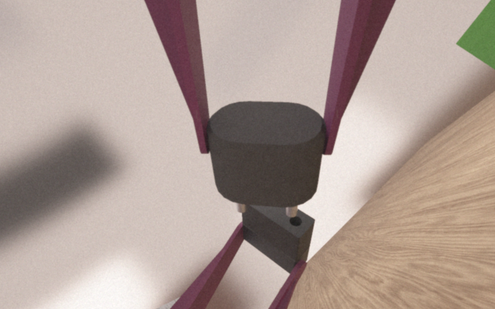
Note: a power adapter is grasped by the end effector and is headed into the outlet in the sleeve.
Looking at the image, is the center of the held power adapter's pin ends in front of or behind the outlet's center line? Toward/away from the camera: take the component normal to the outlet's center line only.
in front

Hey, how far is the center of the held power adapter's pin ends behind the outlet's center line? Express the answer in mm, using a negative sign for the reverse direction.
-7.1

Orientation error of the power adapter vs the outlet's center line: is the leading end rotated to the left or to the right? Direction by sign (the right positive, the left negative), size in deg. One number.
1.3

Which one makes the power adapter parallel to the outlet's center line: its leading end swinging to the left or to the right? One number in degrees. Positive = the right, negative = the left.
-1.3

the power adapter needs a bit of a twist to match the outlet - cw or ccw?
cw

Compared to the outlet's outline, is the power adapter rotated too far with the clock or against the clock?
against

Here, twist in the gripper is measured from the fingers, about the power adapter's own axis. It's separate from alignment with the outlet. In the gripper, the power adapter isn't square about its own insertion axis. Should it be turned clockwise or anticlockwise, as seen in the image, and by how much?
anticlockwise, 5.1°

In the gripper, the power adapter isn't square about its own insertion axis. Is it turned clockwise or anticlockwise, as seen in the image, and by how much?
clockwise, 5.1°

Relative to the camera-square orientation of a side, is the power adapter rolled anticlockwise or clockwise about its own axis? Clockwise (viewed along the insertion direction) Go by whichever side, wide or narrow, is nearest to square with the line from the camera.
clockwise
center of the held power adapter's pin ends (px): x=266, y=211
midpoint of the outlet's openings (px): x=276, y=208
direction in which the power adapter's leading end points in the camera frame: [0.08, 0.72, 0.69]
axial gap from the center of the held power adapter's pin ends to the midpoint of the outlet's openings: 7.3 mm
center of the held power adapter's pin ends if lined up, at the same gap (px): x=277, y=197
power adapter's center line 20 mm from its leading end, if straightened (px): x=266, y=175
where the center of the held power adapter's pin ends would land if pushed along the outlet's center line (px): x=265, y=222
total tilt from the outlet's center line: 1.6°
